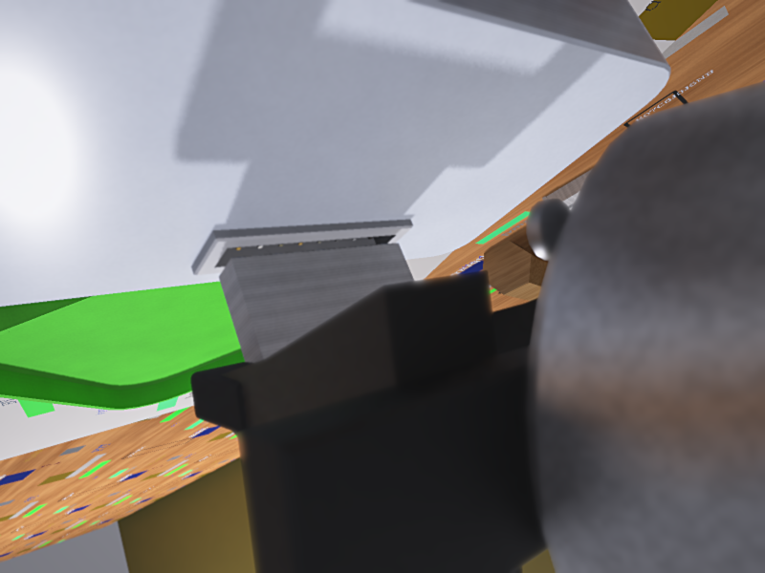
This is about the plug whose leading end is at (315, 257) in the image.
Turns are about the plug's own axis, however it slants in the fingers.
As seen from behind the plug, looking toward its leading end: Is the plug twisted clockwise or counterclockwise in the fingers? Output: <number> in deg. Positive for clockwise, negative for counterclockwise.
0
